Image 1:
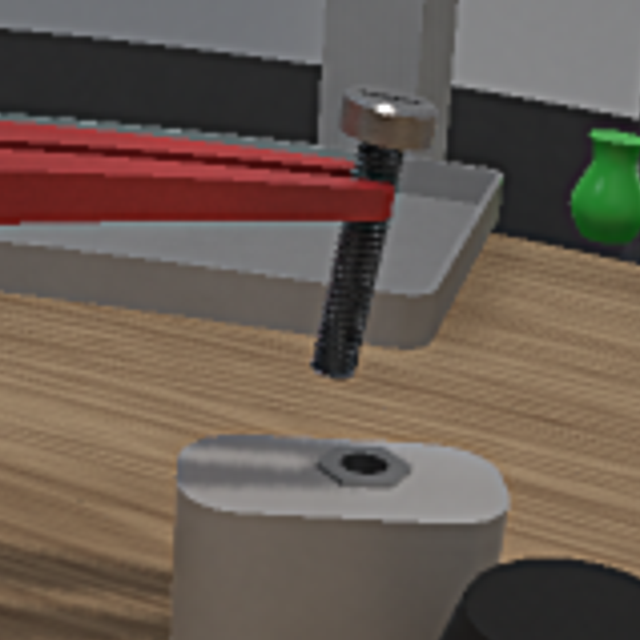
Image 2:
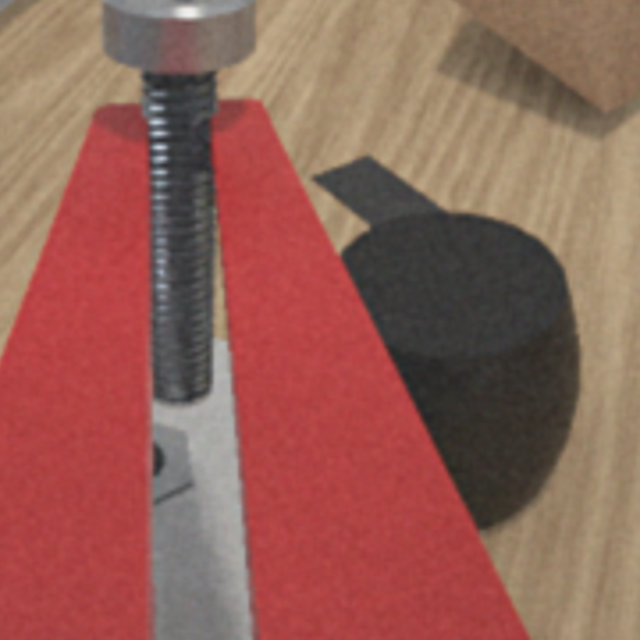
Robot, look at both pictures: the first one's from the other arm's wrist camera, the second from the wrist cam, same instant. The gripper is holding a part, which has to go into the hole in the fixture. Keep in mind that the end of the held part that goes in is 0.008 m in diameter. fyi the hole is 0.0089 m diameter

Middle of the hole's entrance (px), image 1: (364, 463)
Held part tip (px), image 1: (332, 370)
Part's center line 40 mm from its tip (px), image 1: (382, 146)
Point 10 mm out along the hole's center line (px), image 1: (369, 412)
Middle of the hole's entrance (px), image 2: (129, 460)
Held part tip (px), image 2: (178, 389)
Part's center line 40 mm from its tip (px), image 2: (179, 63)
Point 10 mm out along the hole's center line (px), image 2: (125, 406)
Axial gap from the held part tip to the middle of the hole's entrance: 20 mm
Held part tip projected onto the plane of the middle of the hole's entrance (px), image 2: (183, 499)
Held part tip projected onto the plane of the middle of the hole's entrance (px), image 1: (323, 476)
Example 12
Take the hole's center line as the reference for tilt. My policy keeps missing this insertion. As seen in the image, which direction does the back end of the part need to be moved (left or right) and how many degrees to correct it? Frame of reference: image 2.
Left, 3 degrees
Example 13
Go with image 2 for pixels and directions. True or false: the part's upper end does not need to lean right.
true
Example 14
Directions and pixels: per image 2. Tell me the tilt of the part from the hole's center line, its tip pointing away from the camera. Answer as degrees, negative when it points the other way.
-7
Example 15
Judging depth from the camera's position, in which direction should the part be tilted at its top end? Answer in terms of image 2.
Toward the camera's position
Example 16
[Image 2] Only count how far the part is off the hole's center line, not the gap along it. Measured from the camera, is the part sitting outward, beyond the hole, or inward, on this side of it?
Inward
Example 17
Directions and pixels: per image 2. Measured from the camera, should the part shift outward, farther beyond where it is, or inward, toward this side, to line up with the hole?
Outward
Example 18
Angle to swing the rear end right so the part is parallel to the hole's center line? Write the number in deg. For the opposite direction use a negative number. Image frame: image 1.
-8
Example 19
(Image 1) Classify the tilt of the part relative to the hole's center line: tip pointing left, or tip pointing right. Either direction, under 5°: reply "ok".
Left
